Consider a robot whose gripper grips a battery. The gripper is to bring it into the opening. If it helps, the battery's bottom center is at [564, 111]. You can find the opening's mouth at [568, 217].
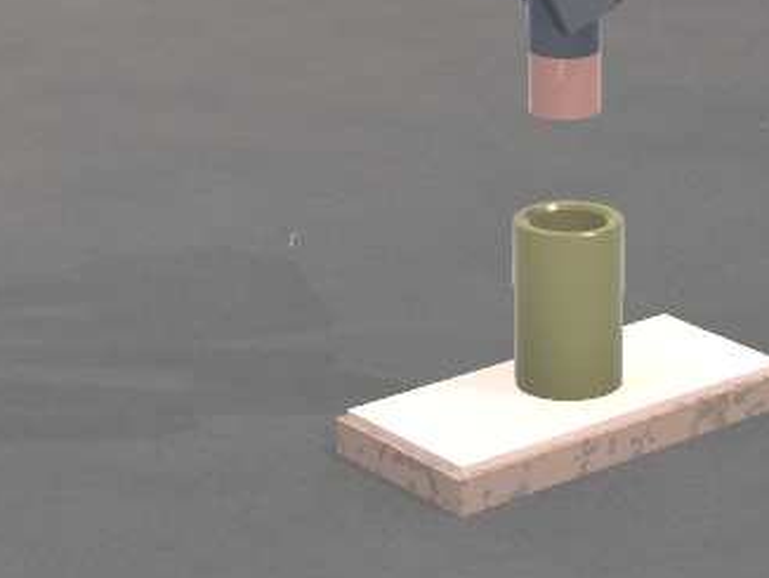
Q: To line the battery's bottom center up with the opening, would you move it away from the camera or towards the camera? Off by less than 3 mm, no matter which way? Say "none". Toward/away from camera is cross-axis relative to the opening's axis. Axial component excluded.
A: none
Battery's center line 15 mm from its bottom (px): [564, 54]
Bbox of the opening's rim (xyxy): [528, 205, 608, 230]
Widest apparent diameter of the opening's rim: 80 px
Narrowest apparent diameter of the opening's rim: 25 px
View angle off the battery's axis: 74 deg
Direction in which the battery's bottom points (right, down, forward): [-0.02, 0.92, 0.40]
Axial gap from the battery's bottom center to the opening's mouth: 28.8 mm
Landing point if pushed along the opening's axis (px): [564, 217]
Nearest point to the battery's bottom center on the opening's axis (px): [567, 110]
